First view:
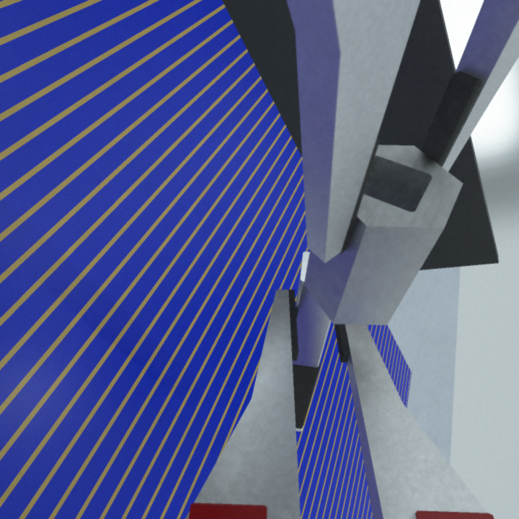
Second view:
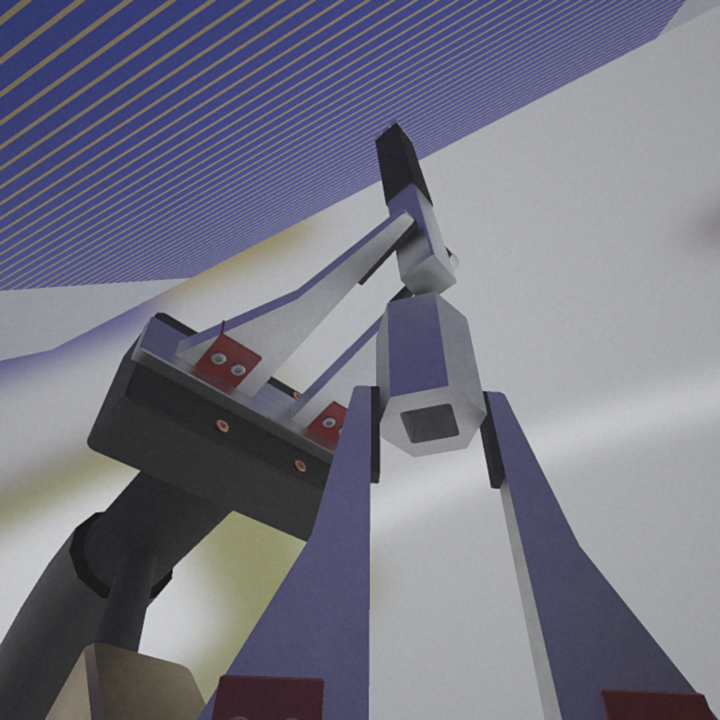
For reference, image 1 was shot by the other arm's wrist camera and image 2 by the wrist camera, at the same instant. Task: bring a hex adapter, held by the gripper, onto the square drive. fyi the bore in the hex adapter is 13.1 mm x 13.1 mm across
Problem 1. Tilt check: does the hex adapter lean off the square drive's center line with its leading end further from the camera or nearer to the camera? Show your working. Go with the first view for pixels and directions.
Leading end at (353, 286)
30 mm back along its center line: (381, 212)
If it were straight, that would be at (379, 205)
The difference has a component of 6.1 px nearer to the camera
At about 2.79 px/mm, that's 6.1 / 2.79 = 2.2 mm
Its back end leans asin(2.2 / 30) = 4° that way, so its leading end points further from the camera
So: further
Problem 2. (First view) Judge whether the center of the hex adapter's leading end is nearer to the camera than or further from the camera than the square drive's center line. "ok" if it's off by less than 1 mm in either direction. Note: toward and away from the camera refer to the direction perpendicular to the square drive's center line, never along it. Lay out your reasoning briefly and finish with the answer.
The first view: leading end at (353, 286), square drive at (321, 267)
The second view: leading end at (420, 327), square drive at (428, 280)
Let g be the gap along the axis, d the offset away from the first view's camera, and s the offset to the right in the first view
s ≈ 10.6 mm
In the first view it looks -3.3 mm out along the axis: 0.66 g + 0.75 d - 0.05 s = -3.3
In the second view it looks -6.0 mm across the axis (right is positive): 0.97 d + 0.23 s = -6.0
Solving: g = 5.7 mm, d = -8.7 mm
So: nearer
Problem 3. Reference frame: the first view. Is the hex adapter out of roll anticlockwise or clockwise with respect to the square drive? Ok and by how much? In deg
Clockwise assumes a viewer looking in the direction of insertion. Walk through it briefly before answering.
Across its leading end, its midline runs from (314, 267) to (395, 305)
Matched to the square drive, that would run from (310, 280) to (398, 291)
So it's rolled about 23° clockwise
So: clockwise, 23 degrees
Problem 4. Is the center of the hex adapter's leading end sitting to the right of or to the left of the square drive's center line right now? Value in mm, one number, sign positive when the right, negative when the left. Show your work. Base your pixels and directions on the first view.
Leading end at (353, 286), square drive at (321, 267)
Gap along the axis ≈ 5.7 mm
Pushed straight on, it lands at (350, 297)
Its miss has a component of 35.0 px to the right
Scale that way ≈ 3.31 px/mm
Offset = 35.0 / 3.31 = 10.6 mm
So: 10.6
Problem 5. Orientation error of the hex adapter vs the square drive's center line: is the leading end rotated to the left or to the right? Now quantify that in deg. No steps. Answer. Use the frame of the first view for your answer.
left, 1 degree
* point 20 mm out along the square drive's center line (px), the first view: (331, 221)
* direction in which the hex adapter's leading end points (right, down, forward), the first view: [-0.01, 0.61, 0.79]
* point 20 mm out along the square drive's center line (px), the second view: (438, 318)
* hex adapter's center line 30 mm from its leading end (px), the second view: (427, 399)
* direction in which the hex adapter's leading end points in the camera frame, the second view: [0.02, -0.68, 0.73]
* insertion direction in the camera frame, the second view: [-0.03, -0.64, 0.77]
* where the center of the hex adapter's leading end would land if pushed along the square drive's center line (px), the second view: (418, 317)
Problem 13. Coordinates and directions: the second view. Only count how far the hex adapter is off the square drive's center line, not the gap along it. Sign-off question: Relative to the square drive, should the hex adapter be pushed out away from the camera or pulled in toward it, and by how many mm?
In toward the camera, 12.5 mm
